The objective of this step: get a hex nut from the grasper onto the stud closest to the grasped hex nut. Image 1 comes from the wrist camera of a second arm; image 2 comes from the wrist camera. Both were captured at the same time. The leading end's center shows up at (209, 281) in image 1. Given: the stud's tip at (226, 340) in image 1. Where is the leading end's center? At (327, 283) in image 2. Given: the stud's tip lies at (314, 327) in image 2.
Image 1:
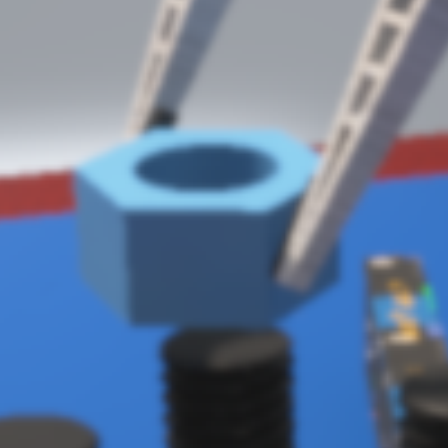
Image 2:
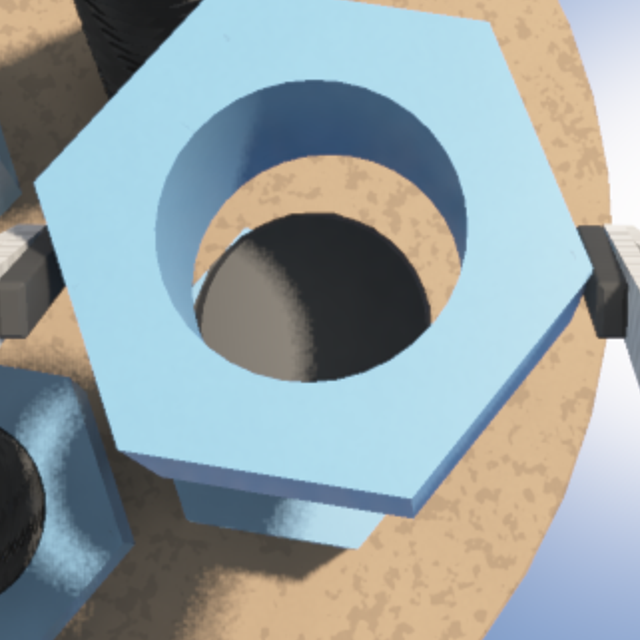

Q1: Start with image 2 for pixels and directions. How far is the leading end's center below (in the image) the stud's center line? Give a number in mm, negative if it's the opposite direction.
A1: -2.4

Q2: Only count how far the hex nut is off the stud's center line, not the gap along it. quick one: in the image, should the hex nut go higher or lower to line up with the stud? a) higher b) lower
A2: b

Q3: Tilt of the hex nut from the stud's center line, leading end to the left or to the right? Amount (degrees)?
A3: 6 deg right

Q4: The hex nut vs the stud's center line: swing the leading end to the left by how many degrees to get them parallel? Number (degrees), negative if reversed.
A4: 6

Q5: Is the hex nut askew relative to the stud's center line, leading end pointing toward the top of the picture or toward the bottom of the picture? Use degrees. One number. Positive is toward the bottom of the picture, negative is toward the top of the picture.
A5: 3

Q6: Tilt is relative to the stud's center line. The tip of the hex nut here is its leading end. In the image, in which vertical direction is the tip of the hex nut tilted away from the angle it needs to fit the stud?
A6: Down

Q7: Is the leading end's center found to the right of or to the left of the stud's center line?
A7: right
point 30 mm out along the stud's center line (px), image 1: (219, 169)
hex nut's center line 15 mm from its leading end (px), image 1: (207, 198)
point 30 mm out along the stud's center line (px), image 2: (328, 274)
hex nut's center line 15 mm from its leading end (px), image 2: (316, 243)
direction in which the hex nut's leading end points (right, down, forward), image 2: [0.00, 0.31, 0.95]
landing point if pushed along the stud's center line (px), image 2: (322, 302)
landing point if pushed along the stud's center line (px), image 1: (212, 342)

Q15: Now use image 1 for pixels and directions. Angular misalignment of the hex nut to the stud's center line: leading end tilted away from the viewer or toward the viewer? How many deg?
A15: 7 deg away

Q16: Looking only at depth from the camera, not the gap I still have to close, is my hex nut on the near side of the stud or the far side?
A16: It's on the near side.

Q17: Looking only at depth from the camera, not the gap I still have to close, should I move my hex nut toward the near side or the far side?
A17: Toward the far side.
